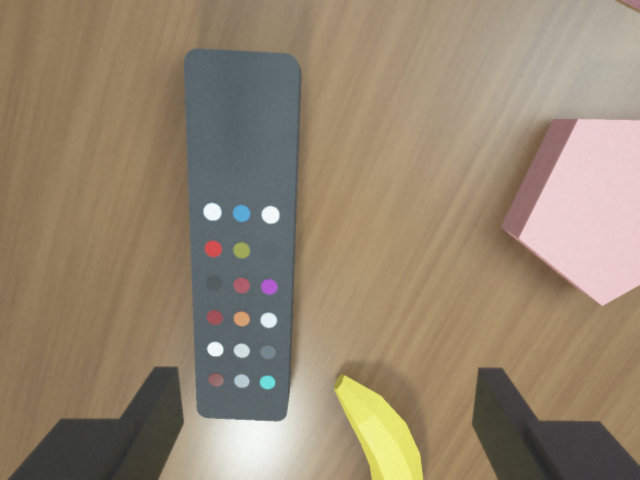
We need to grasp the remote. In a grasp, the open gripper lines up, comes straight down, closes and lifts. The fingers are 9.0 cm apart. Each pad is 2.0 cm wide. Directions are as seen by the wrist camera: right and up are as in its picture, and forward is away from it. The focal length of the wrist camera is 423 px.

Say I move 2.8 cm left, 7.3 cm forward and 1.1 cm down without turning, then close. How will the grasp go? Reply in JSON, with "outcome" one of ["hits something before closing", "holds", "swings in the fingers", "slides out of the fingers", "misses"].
{"outcome": "holds"}

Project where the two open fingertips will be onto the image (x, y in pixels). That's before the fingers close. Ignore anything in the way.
[172, 361] and [359, 362]

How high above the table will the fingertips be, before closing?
0.9 cm
